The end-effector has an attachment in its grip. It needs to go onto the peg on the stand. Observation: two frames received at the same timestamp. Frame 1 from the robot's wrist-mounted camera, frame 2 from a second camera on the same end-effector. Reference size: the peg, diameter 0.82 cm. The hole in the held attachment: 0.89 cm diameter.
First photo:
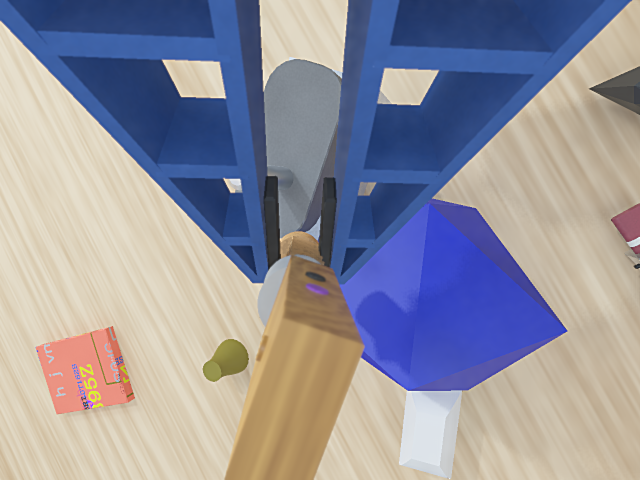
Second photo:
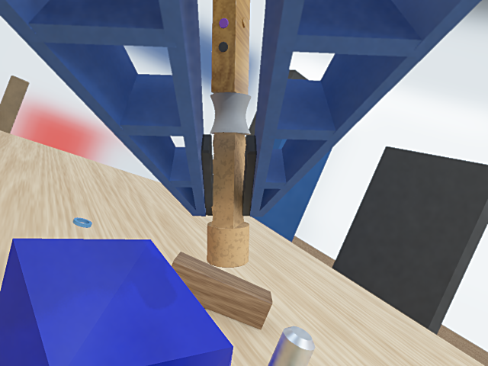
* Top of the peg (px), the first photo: (237, 175)
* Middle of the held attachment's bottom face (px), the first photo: (298, 254)
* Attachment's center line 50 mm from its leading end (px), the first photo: (296, 307)
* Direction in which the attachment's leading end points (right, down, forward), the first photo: [-0.05, -0.12, 0.99]
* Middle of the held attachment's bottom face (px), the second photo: (227, 260)
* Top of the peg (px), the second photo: (301, 333)
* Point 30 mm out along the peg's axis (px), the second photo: (351, 219)
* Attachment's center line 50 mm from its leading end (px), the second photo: (230, 91)
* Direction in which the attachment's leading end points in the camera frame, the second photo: [-0.02, 1.00, 0.08]
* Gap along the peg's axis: 3.6 mm
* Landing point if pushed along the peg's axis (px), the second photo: (223, 271)
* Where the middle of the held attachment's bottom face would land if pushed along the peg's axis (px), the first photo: (303, 252)

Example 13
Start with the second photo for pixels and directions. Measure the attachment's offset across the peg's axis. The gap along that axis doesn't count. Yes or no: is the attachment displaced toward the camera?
No

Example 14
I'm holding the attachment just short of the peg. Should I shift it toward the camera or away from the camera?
I should shift it toward the camera.

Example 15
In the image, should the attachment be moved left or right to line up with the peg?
Right

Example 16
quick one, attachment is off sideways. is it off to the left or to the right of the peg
to the left

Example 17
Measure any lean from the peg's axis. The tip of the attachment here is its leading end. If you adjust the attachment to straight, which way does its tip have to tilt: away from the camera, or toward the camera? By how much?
Toward the camera, 6.6 degrees

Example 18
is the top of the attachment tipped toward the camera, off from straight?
yes

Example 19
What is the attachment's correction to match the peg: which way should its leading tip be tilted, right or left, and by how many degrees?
Left, 20.8 degrees

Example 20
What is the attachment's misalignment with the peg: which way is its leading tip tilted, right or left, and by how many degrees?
Right, 20.8 degrees
